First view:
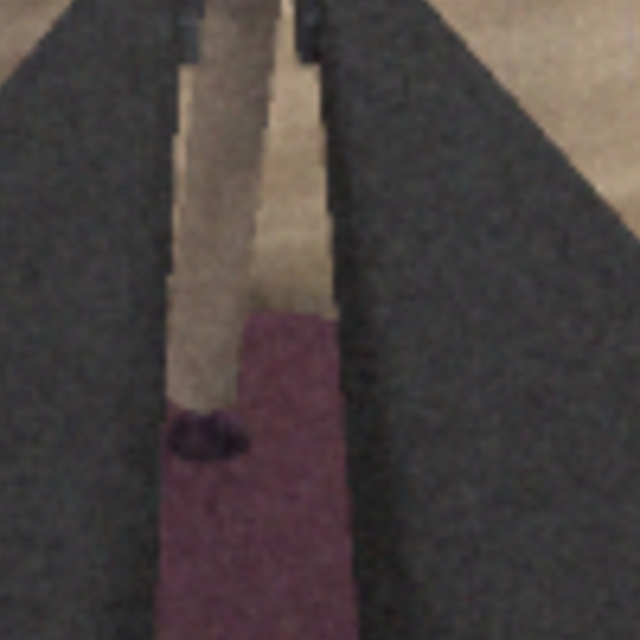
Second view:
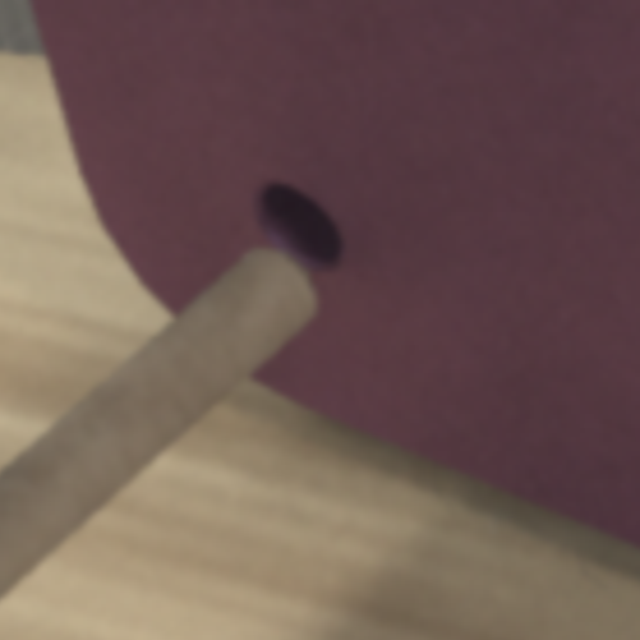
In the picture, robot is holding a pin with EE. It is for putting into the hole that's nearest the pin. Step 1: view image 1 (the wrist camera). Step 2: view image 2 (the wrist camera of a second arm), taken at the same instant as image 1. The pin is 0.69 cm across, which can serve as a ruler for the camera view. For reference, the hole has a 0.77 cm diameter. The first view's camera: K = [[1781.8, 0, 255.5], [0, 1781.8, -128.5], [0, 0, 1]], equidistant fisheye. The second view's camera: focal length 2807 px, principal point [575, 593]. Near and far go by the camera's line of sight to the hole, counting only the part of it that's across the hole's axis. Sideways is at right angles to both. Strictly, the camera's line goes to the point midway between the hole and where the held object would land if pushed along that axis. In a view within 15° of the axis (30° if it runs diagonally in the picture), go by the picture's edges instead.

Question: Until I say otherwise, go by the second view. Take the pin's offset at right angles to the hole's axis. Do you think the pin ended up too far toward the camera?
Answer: No
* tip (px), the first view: [198, 399]
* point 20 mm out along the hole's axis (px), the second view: [142, 394]
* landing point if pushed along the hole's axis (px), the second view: [312, 253]
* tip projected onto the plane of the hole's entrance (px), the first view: [199, 421]
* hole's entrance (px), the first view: [207, 436]
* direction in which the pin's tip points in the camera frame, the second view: [0.61, -0.64, 0.46]
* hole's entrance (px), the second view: [298, 227]
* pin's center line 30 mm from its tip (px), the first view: [227, 127]
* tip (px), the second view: [291, 275]
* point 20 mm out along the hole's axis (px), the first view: [202, 262]
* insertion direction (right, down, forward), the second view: [0.53, -0.68, 0.51]
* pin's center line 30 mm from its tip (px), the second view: [19, 518]
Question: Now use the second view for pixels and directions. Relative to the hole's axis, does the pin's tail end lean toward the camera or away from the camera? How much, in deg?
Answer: away, 4°
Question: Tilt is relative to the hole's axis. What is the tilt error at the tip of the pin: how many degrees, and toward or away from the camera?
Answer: 4° toward the camera
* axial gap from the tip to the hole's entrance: 3 mm
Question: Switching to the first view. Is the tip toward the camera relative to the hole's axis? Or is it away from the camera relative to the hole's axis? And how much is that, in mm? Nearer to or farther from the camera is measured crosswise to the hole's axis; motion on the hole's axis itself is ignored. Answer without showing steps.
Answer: away, 2 mm
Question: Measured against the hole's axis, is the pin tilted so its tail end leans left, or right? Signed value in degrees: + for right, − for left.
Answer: 6
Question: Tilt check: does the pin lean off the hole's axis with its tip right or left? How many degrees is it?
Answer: left, 6°
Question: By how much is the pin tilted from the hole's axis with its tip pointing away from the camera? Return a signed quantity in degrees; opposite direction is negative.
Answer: 0
